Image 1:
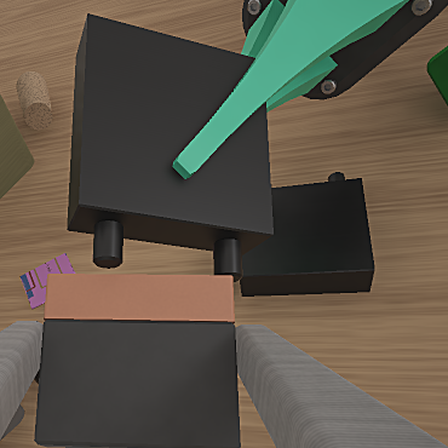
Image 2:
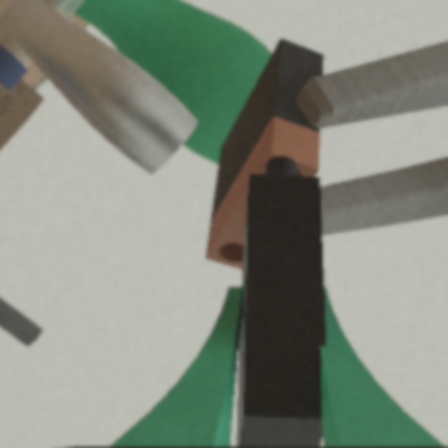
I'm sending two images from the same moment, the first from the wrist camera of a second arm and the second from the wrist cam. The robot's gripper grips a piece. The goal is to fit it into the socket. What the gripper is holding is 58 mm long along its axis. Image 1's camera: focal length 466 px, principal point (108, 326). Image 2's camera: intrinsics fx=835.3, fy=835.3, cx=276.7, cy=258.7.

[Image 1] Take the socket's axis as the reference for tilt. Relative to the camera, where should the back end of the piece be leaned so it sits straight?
Away from the camera

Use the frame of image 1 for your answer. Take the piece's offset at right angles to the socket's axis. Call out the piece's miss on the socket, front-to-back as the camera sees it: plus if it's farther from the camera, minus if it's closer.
-1.3 mm

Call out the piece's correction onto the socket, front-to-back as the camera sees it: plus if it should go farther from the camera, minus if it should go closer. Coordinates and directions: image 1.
+1.3 mm

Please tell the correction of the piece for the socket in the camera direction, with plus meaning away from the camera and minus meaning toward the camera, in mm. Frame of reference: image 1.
+1.3 mm

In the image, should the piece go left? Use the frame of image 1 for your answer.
Yes

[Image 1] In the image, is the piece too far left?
No
